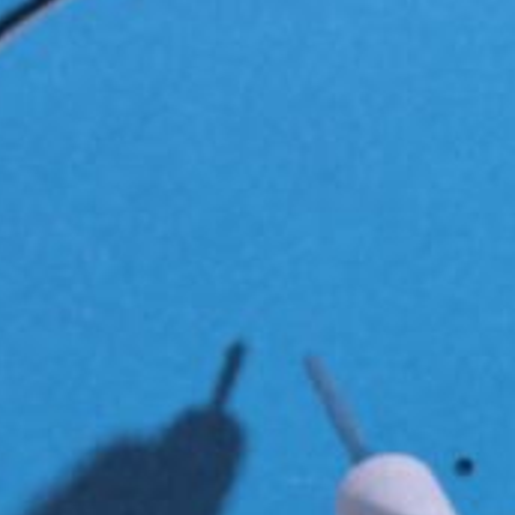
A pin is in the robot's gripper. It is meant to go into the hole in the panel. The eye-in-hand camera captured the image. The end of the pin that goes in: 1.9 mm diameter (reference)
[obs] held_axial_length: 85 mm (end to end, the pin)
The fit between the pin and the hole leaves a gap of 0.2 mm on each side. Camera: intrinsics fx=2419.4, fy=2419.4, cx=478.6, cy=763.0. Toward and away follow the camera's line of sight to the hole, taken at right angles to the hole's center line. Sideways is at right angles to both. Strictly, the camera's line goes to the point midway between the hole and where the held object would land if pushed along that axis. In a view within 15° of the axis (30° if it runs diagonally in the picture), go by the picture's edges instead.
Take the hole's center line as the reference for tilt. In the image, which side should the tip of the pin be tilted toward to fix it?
Right

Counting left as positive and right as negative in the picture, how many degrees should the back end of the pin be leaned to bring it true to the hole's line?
2°

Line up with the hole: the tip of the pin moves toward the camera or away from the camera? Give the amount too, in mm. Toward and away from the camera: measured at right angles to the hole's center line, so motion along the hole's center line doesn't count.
away, 29.8 mm

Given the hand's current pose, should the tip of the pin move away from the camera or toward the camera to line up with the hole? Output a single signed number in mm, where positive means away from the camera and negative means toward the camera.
29.8

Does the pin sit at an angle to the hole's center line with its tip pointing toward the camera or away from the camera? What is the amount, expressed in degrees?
toward, 1°

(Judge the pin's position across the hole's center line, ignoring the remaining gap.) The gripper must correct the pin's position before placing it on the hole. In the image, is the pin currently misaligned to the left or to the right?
To the left

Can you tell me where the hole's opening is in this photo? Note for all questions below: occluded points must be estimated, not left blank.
(463, 467)

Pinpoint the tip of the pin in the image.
(306, 352)

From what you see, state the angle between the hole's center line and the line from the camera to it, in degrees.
29°

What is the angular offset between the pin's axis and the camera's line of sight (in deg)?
27°

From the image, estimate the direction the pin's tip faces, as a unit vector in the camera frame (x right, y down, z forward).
[-0.27, -0.54, 0.80]
